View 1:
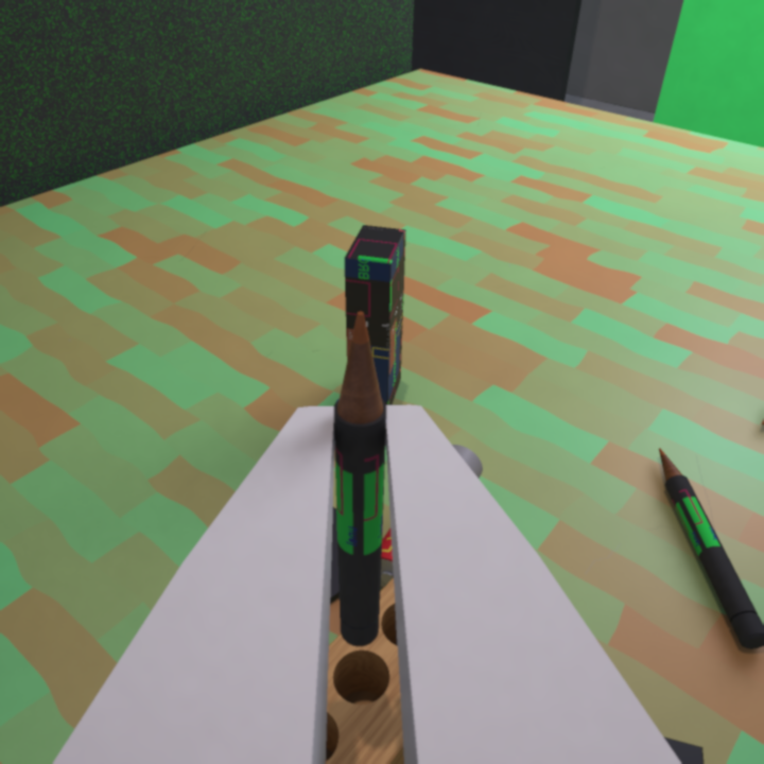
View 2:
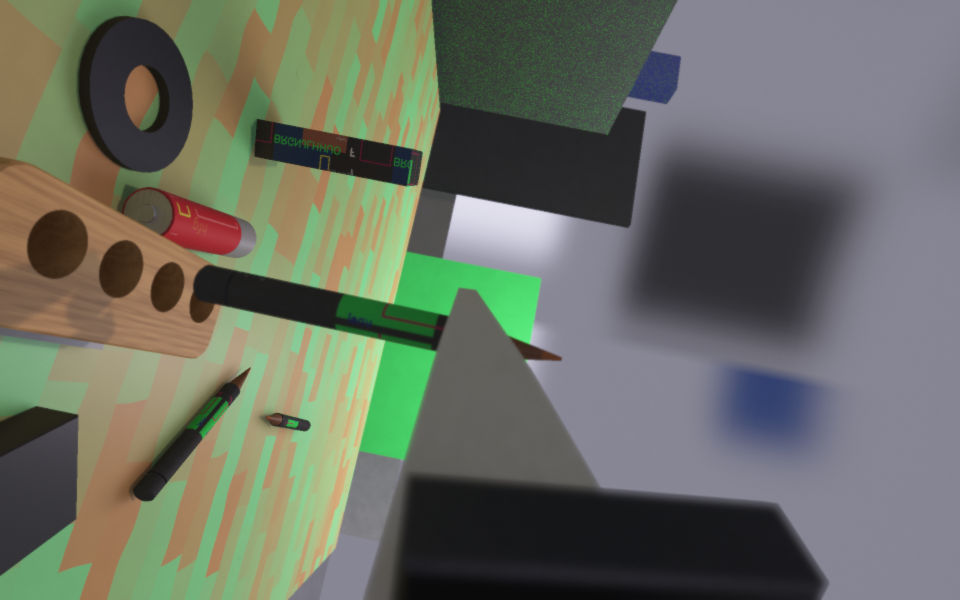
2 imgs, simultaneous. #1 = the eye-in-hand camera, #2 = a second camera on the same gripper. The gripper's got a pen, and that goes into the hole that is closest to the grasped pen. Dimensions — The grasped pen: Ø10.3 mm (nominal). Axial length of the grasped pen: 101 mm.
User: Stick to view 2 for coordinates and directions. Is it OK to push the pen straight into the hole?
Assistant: Yes. It's lined up and straight, so guide it straight in.

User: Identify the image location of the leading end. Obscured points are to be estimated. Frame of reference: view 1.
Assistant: [359, 630]

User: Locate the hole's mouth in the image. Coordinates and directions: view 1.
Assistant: [361, 676]

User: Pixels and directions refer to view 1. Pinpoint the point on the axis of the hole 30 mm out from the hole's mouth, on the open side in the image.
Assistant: [360, 616]

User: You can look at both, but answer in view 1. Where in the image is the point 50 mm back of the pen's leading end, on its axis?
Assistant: [359, 506]

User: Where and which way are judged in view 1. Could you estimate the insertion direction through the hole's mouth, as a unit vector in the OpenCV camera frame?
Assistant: [-0.01, 0.78, 0.63]

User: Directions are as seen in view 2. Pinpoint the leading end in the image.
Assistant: [202, 282]

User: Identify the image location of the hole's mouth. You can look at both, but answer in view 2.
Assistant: [122, 269]

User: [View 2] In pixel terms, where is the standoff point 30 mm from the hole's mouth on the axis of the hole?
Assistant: [228, 290]

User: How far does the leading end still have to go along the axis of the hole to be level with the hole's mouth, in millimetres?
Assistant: 22.0 mm

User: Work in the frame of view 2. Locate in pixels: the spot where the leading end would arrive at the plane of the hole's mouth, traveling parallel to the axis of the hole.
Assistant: [124, 266]

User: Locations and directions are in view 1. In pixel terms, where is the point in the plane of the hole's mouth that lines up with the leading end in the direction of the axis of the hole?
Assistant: [360, 673]
